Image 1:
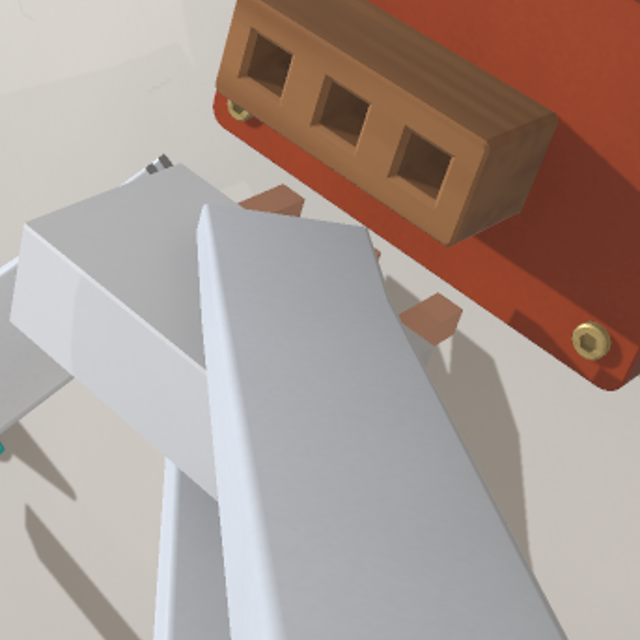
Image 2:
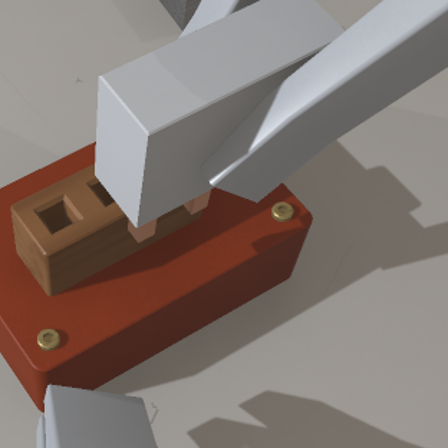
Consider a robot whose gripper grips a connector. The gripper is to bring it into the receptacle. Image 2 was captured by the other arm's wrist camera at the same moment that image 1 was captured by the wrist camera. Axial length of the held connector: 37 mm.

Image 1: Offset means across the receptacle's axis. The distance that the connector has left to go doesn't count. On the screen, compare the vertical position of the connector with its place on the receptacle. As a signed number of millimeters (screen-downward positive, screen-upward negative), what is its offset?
+16 mm

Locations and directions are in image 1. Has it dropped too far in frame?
Yes

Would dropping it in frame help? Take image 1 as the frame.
No

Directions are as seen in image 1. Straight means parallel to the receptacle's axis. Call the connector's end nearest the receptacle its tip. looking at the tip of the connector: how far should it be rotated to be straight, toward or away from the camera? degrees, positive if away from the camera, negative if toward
+2°

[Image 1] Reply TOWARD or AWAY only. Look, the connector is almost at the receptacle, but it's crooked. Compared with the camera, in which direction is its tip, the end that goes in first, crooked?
TOWARD
